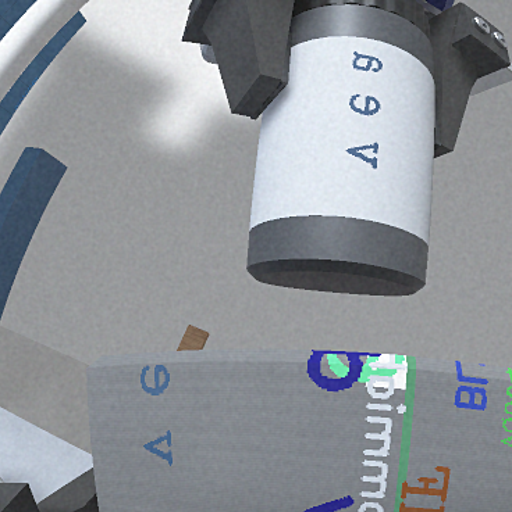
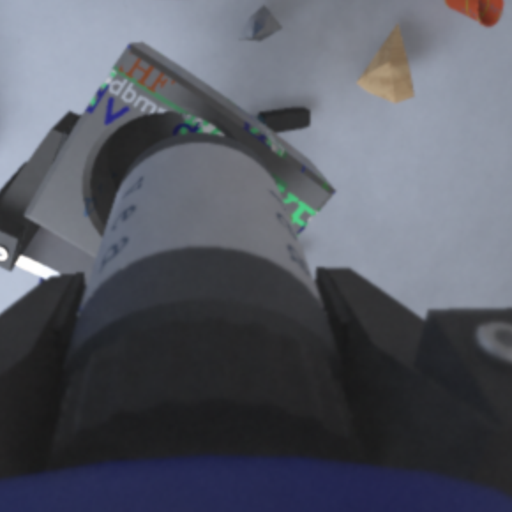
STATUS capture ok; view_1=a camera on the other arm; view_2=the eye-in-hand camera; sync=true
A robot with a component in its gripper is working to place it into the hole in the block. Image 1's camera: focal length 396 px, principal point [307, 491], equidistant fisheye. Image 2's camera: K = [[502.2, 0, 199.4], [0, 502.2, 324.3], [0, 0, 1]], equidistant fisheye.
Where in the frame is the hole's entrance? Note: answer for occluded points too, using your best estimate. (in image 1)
[298, 353]
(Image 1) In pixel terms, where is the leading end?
[335, 284]
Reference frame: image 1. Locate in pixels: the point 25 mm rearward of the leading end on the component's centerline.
[343, 184]
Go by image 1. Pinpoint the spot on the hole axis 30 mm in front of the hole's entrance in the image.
[303, 222]
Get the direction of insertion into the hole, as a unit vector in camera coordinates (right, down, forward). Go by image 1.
[-0.04, 0.95, 0.32]
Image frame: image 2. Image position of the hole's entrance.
[166, 190]
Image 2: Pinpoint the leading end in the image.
[198, 207]
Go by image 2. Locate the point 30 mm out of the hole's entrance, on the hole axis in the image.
[159, 230]
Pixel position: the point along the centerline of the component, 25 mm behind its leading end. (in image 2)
[199, 258]
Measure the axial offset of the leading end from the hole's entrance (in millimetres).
16.6
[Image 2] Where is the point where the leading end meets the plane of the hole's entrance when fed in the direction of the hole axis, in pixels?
[198, 187]
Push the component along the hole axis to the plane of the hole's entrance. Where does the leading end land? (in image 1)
[332, 355]
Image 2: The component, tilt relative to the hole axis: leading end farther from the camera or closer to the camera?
closer
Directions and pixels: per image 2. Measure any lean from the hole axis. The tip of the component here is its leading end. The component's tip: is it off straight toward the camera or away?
Toward, by 5°.
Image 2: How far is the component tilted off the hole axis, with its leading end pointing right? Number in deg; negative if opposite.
0
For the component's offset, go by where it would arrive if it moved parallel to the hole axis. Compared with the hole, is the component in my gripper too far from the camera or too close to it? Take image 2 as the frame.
It's too close to the camera.
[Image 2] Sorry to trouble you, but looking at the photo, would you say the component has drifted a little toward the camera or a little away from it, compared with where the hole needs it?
toward
